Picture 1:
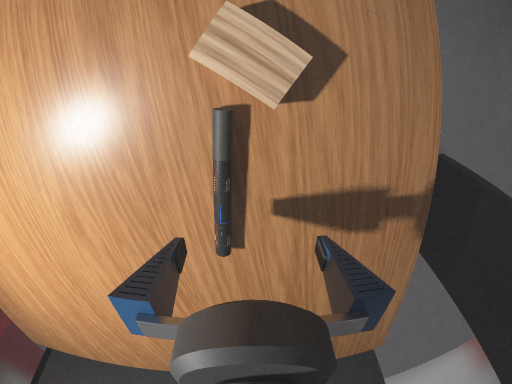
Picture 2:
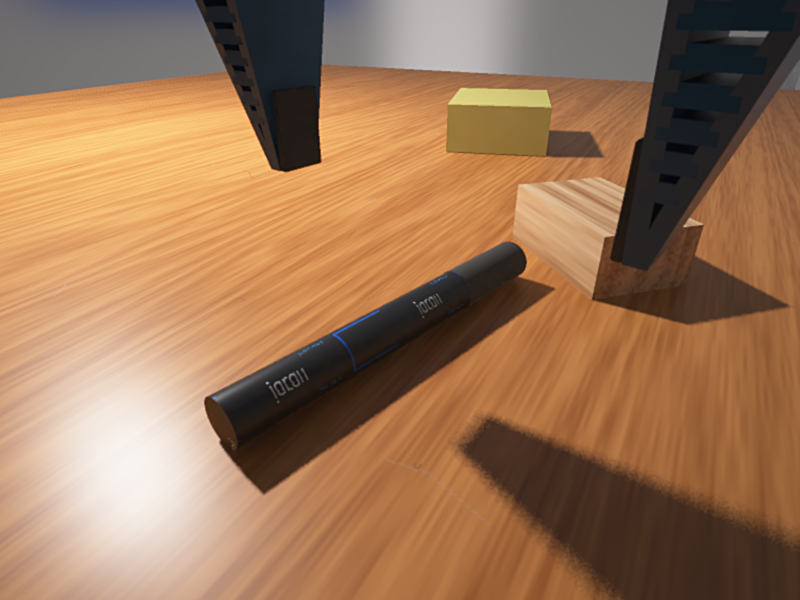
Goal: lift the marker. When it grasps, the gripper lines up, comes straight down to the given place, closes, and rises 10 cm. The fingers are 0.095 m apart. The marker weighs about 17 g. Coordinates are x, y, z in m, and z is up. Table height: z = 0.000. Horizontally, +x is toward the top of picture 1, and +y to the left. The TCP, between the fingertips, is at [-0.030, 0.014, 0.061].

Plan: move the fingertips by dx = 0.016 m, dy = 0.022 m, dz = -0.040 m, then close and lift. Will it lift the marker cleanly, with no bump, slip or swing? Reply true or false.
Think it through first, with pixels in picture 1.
Open fingertips: [168, 199] and [281, 198]
Their height above the table: 0.021 m
Way in: clear.
Between the pads: nothing. They close 0.005 m short of it.
Answer: false

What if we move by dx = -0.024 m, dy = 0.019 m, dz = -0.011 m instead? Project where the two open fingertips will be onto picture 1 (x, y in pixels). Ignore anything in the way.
[171, 258] and [286, 258]

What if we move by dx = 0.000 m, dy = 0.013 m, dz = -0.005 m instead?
[171, 240] and [297, 240]

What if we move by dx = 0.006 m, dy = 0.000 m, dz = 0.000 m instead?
[184, 238] and [316, 237]

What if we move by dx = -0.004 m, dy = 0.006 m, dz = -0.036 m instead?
[188, 222] and [298, 220]

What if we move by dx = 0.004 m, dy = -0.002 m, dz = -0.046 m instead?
[198, 208] and [307, 206]

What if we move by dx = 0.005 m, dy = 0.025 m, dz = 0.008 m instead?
[150, 246] and [284, 247]
